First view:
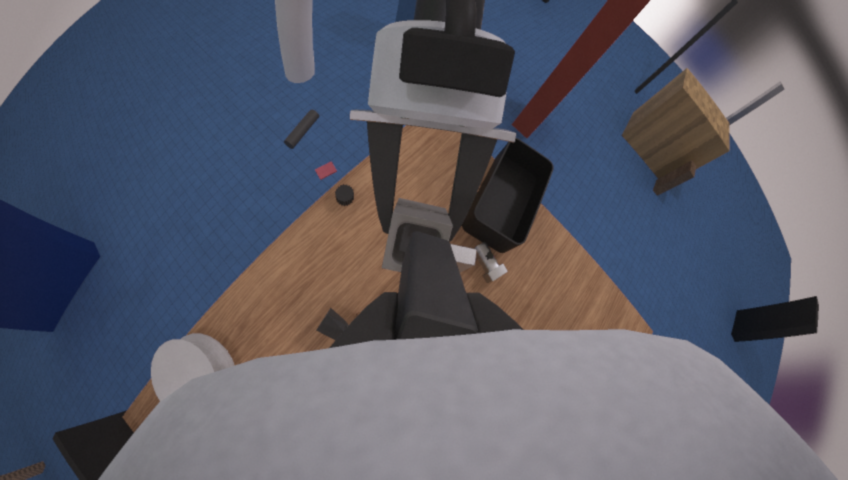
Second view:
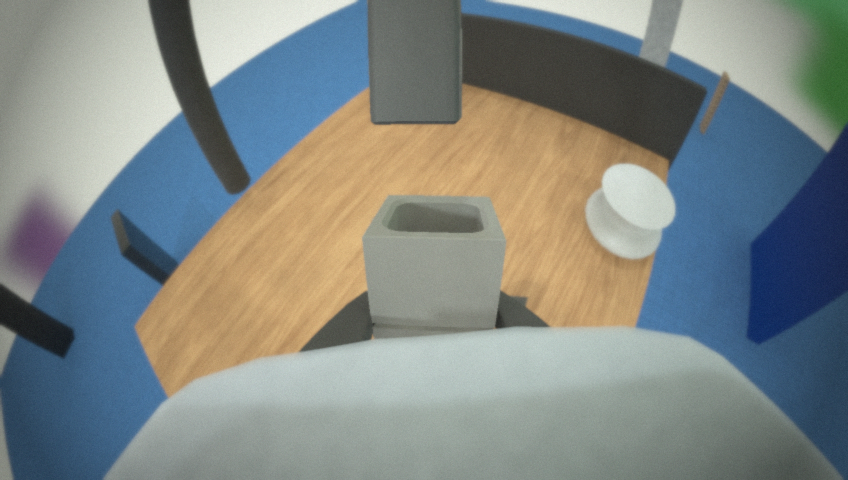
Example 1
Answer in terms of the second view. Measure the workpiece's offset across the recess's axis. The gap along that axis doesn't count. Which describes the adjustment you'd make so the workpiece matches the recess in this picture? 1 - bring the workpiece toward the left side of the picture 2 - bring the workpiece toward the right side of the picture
2
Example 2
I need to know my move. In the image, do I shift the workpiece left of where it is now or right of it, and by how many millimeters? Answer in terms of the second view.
Right of it, 4.5 mm
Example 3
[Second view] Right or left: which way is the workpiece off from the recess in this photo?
It's off to the left.
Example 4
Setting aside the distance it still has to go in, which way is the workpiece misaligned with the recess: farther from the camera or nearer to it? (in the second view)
Nearer
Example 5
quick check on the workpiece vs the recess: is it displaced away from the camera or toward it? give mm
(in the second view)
toward the camera, 6.1 mm
